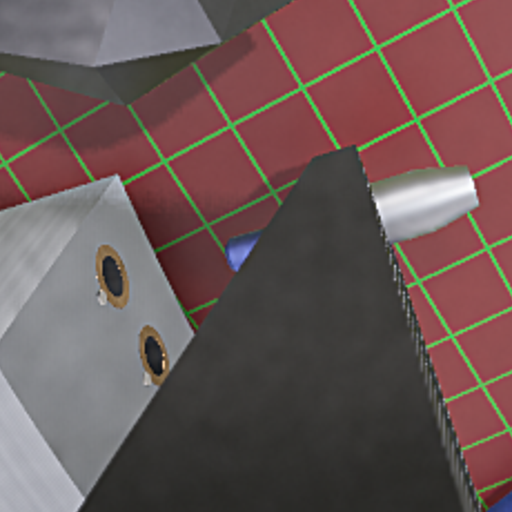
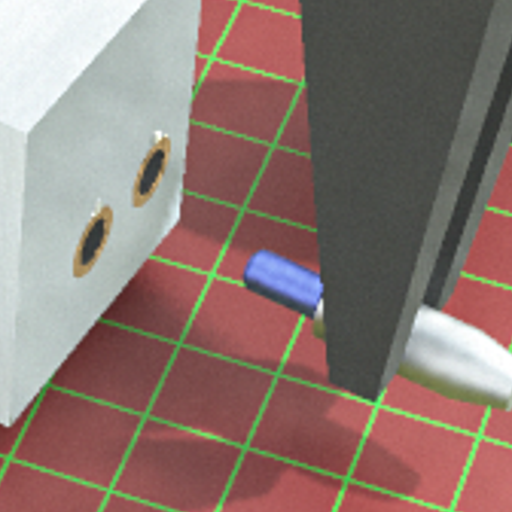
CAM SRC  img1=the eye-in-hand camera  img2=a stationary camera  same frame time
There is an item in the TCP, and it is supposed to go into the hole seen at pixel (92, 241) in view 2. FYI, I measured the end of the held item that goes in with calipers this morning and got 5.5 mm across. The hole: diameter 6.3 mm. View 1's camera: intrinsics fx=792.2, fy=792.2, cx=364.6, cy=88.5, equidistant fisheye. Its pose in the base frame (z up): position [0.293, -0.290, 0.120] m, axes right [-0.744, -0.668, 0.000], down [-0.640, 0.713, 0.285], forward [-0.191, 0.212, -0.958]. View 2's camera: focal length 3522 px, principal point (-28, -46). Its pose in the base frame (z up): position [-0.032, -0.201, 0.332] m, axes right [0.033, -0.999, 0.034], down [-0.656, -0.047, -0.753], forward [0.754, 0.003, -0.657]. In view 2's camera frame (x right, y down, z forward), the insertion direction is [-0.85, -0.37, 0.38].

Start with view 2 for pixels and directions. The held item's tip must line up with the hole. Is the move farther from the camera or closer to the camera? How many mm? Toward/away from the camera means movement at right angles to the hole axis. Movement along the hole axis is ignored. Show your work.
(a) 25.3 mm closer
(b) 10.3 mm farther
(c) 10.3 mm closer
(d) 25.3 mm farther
View 2: tip at (250, 266), hole at (92, 241)
View 1: tip at (230, 257), hole at (154, 356)
Let g be the gap along the axis, d the offset away from view 2's camera, and s the offset downward in view 2
s ≈ -5.2 mm
In view 2 it looks 18.9 mm out along the axis: 0.95 g + 0.32 d = 18.9
In view 1 it looks -11.4 mm across the axis (down is positive): -0.95 d + 0.31 s = -11.4
Solving: g = 16.4 mm, d = 10.3 mm
Final answer: c
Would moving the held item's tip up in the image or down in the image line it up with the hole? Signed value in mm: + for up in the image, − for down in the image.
-5.2
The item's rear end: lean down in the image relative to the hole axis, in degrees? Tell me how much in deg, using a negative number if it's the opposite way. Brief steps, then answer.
Tip at (250, 266)
30 mm back along its center line: (470, 366)
If it were straight, that would be at (470, 366)
The difference has a component of 0.0 px up in the image
At about 8.35 px/mm, that's 0.0 / 8.35 = 0.0 mm
Its rear end leans asin(0.0 / 30) = 0° that way
Final answer: 0
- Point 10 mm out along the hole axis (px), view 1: (213, 342)
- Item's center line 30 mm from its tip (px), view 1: (430, 199)
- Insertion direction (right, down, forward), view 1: [-0.95, 0.30, 0.09]
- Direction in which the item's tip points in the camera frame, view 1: [-0.95, 0.30, 0.09]
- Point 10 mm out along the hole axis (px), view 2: (164, 274)
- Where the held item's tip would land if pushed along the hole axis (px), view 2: (133, 213)
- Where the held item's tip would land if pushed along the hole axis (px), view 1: (131, 283)
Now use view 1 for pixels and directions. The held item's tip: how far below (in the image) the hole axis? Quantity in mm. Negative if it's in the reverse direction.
-11.5
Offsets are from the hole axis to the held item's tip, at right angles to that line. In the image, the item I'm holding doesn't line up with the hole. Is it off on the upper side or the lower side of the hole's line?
upper
